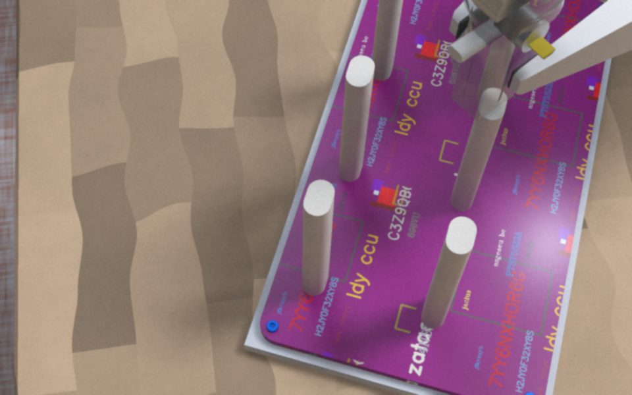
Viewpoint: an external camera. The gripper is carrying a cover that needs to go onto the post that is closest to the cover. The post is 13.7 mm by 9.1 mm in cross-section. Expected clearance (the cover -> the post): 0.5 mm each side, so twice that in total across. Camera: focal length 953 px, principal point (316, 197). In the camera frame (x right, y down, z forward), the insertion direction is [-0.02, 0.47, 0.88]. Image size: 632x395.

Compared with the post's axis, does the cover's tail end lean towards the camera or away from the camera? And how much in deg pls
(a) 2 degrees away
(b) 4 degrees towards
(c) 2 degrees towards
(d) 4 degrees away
a
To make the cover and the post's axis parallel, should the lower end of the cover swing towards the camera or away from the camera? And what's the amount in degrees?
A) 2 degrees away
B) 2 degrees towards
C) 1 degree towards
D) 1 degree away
A
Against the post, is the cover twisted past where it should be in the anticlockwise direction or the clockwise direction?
clockwise
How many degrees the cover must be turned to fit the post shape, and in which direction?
35° counterclockwise
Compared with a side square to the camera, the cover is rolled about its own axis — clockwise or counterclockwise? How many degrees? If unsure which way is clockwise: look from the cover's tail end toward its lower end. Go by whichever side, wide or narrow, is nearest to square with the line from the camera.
33 degrees clockwise
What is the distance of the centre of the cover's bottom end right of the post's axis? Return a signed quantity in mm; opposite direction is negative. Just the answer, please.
-4
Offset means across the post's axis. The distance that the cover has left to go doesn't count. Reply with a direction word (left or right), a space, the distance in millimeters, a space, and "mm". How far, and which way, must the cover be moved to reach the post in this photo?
right 4 mm
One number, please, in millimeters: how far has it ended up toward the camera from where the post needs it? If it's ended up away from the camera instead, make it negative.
+2 mm
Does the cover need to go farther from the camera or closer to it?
Farther from the camera, by 2 mm.
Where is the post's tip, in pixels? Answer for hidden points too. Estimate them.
(493, 103)
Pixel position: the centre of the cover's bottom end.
(482, 96)
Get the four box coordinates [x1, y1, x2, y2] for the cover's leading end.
[449, 71, 514, 122]
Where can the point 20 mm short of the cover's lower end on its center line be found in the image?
(493, 60)
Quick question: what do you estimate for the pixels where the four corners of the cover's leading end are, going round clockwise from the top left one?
(449, 96), (487, 71), (514, 95), (476, 122)
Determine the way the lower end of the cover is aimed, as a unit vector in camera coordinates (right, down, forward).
[-0.03, 0.50, 0.87]
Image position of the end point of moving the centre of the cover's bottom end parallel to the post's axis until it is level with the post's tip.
(479, 105)
